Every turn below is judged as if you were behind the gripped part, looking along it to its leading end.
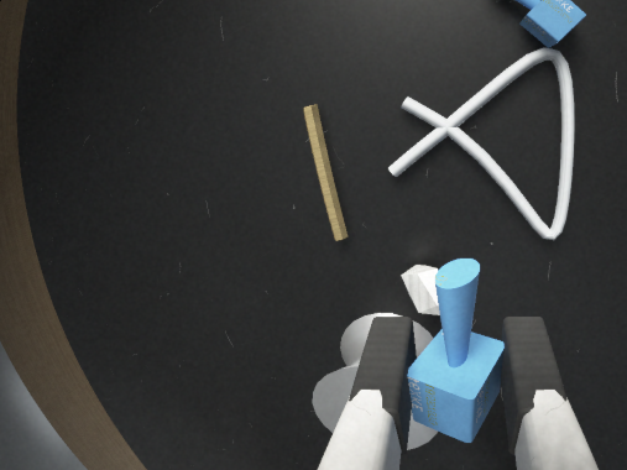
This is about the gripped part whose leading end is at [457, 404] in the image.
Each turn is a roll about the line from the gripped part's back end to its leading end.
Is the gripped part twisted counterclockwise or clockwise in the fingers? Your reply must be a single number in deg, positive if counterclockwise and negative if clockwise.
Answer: -26
